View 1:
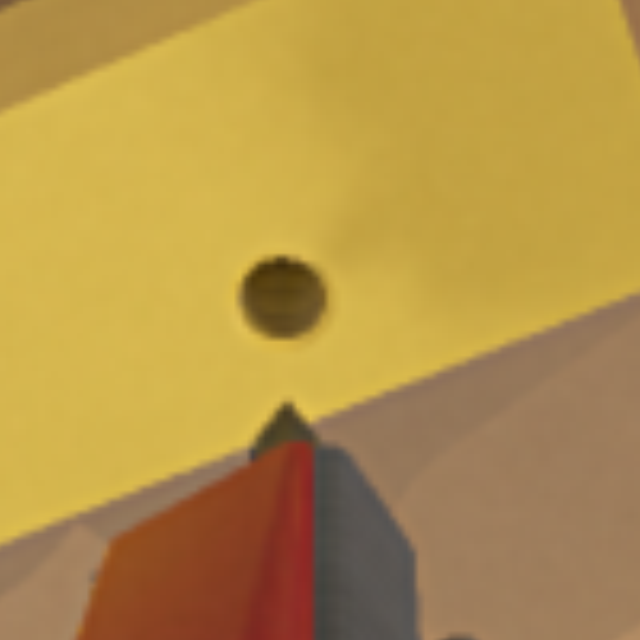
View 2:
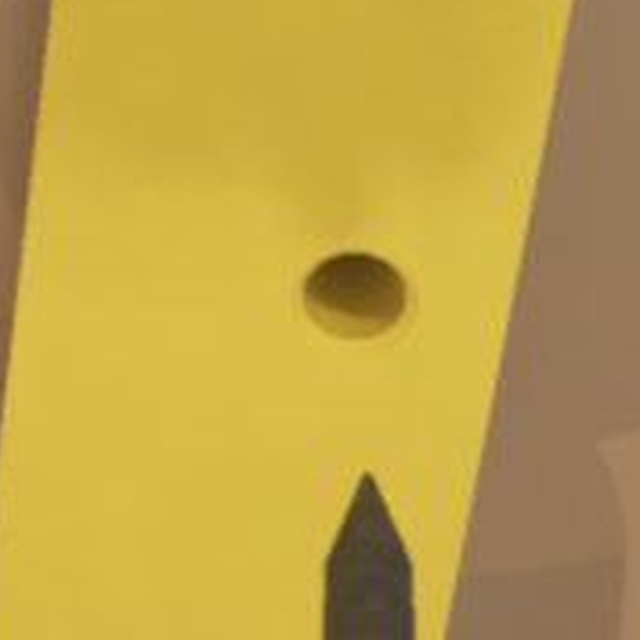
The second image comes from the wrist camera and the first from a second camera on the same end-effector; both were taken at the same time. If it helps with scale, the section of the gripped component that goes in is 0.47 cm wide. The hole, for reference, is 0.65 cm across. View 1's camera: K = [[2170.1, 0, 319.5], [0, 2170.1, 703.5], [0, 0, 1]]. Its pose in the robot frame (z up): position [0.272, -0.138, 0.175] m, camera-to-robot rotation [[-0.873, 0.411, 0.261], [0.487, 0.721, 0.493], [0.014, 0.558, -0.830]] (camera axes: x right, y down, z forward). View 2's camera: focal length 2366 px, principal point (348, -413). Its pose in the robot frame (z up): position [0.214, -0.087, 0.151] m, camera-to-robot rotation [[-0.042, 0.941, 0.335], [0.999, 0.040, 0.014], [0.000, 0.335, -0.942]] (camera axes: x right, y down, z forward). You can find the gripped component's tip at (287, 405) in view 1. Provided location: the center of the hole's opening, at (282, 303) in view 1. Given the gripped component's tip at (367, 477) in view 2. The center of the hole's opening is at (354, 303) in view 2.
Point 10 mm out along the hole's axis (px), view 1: (282, 362)
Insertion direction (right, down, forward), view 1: [-0.01, -0.56, 0.83]
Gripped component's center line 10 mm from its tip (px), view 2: (368, 612)
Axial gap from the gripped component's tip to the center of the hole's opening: 15 mm
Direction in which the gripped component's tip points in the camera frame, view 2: [0.00, -0.34, 0.94]
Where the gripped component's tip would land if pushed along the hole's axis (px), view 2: (365, 304)
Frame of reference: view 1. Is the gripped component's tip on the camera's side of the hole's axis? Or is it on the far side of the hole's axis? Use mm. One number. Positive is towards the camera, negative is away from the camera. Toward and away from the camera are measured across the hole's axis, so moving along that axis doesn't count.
-1
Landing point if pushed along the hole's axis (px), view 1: (286, 310)
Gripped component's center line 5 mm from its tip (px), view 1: (287, 439)
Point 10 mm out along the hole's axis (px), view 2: (354, 411)
